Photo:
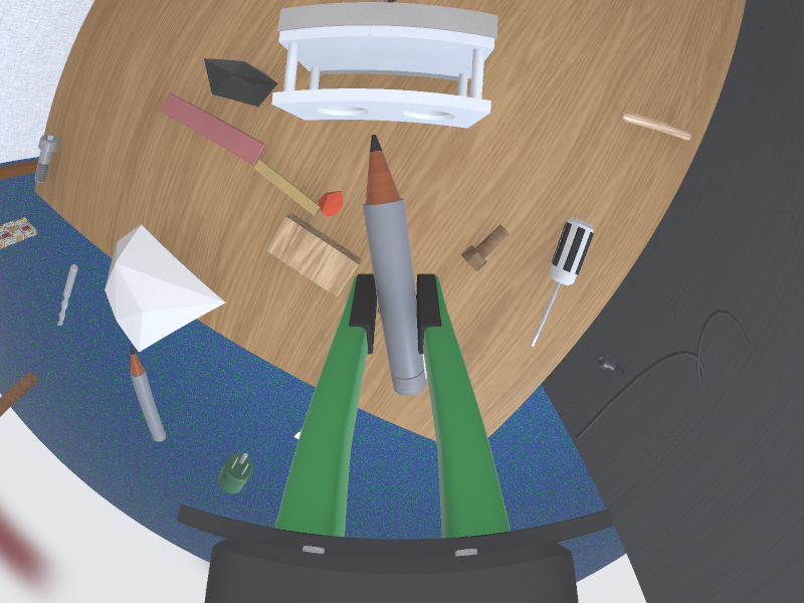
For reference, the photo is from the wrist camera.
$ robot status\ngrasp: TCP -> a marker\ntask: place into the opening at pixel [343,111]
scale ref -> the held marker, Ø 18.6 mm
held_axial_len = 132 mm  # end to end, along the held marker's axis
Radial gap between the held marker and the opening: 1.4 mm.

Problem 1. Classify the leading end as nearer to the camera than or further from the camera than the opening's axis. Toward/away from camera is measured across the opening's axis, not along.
nearer
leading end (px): (373, 134)
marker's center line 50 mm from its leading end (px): (389, 244)
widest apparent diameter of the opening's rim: 44 px
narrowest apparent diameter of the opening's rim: 8 px
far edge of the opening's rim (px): (343, 114)
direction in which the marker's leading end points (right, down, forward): [-0.12, -0.91, -0.40]
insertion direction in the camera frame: [0.07, -0.92, -0.38]
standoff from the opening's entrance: 13.9 mm
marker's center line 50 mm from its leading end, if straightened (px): (367, 245)
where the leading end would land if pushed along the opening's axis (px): (376, 104)
